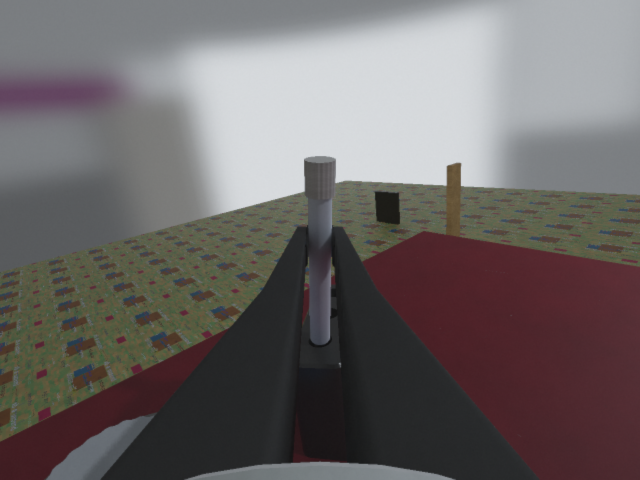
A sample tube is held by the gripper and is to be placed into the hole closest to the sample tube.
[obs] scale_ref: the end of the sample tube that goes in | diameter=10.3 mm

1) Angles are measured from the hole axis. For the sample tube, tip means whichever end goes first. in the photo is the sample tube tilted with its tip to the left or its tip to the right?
left
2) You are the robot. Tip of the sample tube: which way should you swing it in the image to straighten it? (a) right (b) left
a
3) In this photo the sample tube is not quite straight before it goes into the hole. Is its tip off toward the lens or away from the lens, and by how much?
Away from the lens, 7.8°
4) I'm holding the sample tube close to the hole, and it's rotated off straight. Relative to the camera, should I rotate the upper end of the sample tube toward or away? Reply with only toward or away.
away
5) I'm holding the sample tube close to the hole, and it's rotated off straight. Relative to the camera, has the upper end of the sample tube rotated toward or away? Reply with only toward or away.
toward
